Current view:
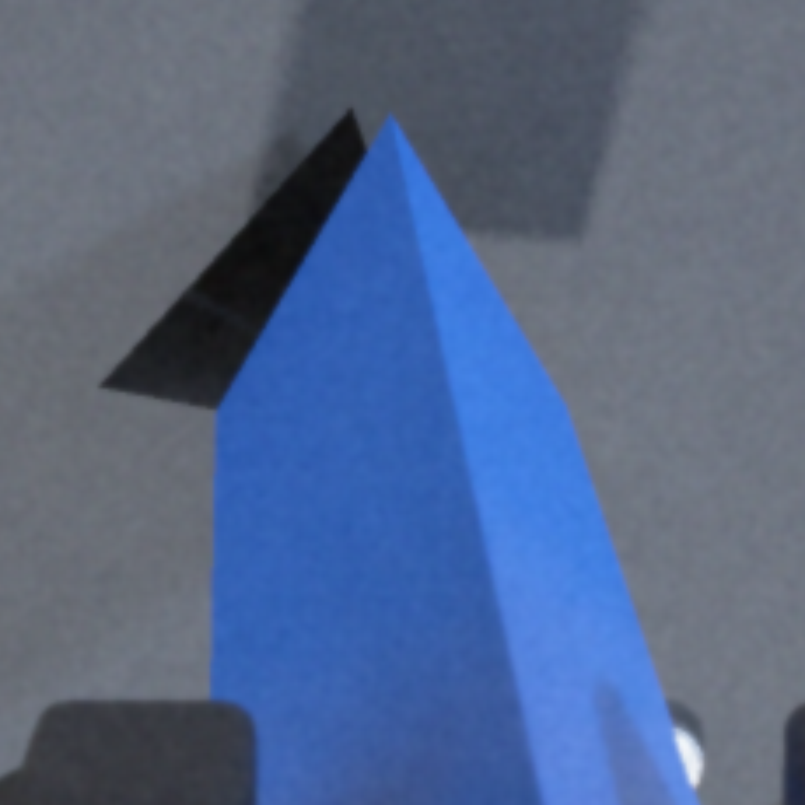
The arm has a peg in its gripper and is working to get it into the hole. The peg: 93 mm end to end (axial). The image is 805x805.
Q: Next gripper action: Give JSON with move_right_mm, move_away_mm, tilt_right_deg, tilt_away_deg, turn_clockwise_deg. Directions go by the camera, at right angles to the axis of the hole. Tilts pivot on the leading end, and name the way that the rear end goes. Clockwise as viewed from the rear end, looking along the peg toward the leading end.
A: {"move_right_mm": -4.7, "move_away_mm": 3.9, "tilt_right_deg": -5, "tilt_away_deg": 0, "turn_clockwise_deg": 12}
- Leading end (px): (391, 312)
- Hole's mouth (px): (308, 320)
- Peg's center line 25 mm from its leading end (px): (417, 463)
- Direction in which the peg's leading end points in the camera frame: [-0.07, -0.20, 0.98]
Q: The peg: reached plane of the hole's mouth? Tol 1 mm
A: No
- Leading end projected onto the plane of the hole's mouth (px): (395, 268)
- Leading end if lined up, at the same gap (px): (299, 366)
